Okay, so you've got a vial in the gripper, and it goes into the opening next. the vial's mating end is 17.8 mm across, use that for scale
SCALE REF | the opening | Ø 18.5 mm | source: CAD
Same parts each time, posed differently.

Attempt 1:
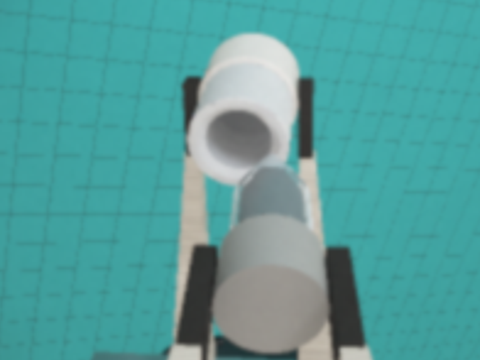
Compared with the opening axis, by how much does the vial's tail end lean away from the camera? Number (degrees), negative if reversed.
-1
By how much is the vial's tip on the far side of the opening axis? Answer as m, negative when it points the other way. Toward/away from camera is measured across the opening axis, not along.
0.000
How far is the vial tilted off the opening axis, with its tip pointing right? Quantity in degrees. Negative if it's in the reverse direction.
-3
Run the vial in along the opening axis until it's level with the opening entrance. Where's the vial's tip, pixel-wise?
[273, 151]
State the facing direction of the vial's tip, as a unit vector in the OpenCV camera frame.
[0.01, -0.42, 0.91]

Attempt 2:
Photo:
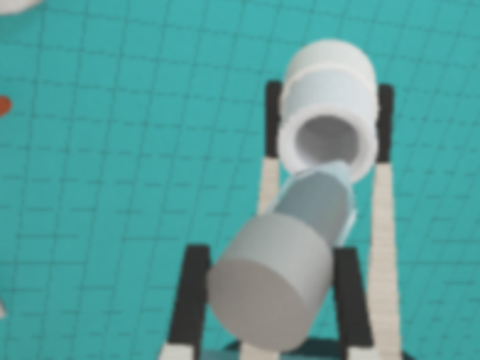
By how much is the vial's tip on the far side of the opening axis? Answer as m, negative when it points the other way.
-0.002
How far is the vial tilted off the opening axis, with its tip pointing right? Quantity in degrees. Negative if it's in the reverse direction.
18
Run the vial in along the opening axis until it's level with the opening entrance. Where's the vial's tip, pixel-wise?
[340, 143]
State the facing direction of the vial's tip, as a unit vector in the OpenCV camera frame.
[0.41, -0.38, 0.83]

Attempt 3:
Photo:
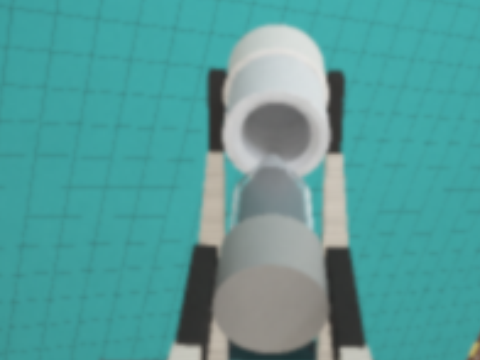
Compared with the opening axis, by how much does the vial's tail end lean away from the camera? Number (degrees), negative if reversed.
0
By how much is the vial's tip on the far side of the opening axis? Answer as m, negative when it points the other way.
0.007
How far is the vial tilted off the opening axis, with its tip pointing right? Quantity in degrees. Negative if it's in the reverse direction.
0
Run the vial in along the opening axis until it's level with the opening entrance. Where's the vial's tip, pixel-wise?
[272, 161]
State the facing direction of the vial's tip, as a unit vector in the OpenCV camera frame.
[0.01, -0.42, 0.91]

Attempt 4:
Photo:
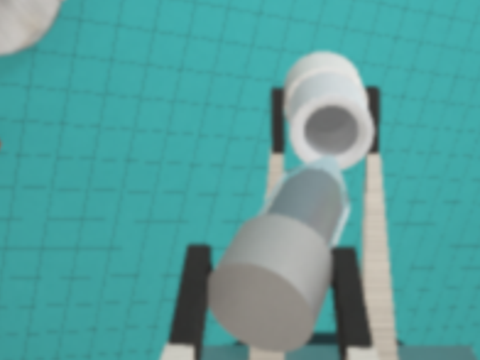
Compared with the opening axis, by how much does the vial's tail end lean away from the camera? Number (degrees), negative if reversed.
3
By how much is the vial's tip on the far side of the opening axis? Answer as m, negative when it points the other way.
-0.012
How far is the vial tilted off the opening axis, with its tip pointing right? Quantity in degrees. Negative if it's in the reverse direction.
21
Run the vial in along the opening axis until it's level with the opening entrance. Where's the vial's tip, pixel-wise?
[318, 102]
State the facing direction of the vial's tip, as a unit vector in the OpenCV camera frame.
[0.35, -0.42, 0.84]

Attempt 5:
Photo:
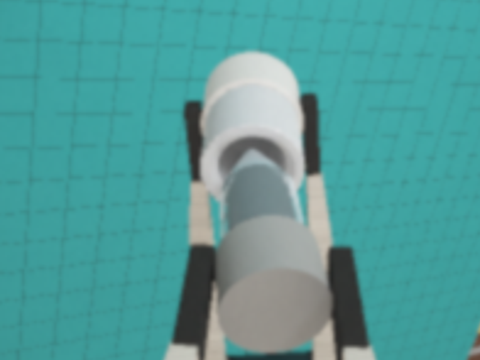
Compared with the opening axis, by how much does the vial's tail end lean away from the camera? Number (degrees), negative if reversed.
2
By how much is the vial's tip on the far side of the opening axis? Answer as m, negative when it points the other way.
-0.004
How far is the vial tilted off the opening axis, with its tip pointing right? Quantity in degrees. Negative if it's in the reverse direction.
-5
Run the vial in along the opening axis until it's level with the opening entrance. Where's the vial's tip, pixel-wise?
[251, 156]
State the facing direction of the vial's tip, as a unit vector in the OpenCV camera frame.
[-0.11, -0.45, 0.89]

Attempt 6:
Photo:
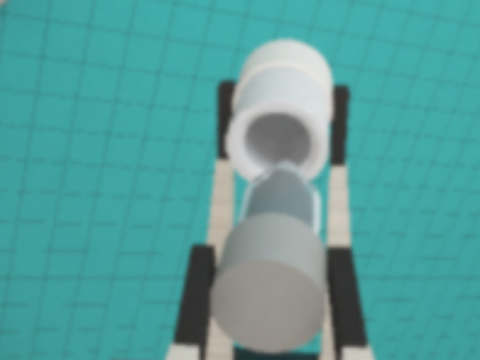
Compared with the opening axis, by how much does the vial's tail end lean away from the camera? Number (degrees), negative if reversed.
-1
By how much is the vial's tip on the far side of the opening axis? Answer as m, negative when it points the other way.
0.003
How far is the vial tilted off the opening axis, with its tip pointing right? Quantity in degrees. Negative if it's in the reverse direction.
1
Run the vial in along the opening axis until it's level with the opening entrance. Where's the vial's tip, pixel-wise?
[287, 158]
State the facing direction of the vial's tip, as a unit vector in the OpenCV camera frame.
[0.10, -0.37, 0.92]

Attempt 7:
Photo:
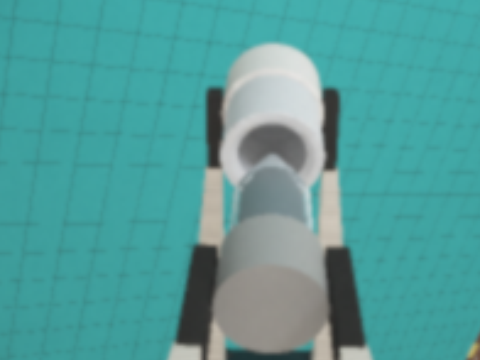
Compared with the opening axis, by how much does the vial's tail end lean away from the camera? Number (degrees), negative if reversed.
0
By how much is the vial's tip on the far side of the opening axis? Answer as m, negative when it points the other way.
0.000
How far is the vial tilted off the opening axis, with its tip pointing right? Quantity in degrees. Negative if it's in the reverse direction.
0
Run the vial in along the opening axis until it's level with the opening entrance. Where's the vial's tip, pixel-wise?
[272, 158]
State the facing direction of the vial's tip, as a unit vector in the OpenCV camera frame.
[0.01, -0.42, 0.91]

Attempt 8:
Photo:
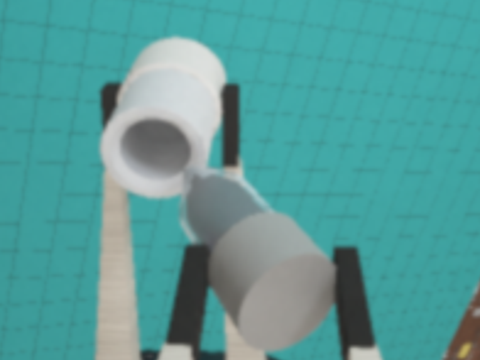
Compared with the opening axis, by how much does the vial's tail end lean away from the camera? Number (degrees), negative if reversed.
-10
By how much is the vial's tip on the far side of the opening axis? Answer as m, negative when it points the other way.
0.001
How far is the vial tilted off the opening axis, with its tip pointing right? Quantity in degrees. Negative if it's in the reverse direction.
-27
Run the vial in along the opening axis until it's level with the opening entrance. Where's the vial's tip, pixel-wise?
[192, 167]
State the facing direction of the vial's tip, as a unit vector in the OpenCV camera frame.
[-0.47, -0.35, 0.81]
